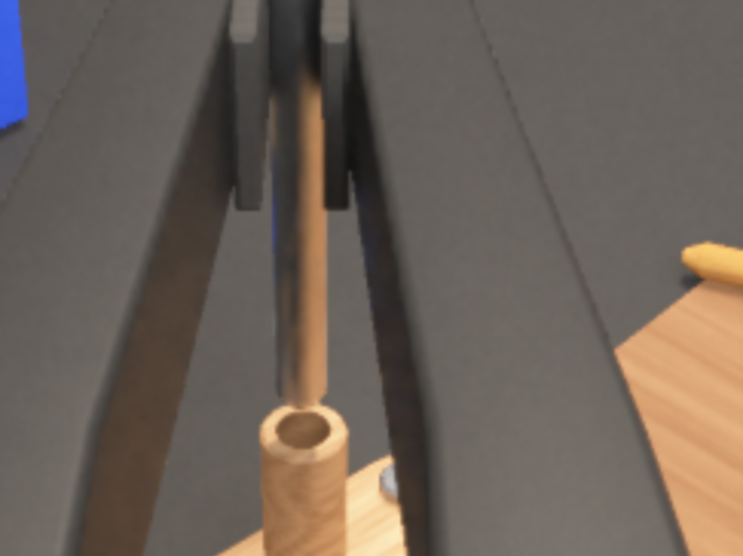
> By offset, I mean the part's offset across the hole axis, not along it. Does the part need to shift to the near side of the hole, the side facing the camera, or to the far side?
far
